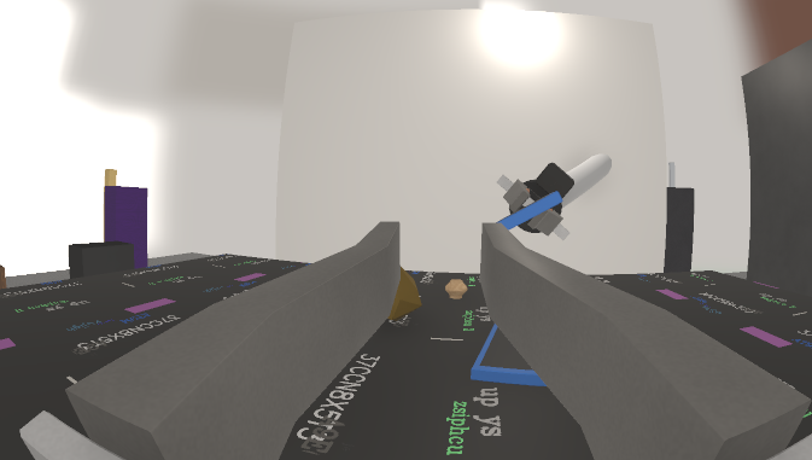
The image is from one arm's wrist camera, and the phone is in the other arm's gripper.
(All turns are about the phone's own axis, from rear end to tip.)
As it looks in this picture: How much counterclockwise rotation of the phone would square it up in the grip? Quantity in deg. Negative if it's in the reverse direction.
+22
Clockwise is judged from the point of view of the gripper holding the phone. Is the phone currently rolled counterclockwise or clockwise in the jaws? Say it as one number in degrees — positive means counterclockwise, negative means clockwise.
+22
